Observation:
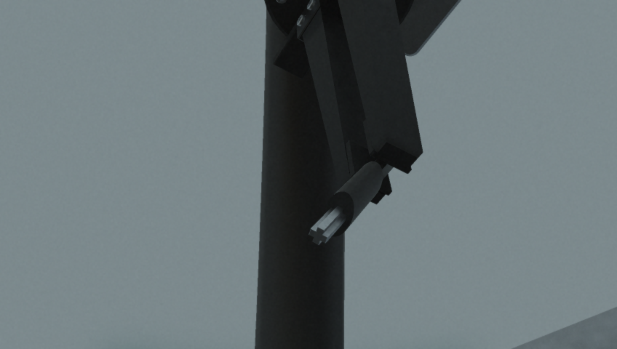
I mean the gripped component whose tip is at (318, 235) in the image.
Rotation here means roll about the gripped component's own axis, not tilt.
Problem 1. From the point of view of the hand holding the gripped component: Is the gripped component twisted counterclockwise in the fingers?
No
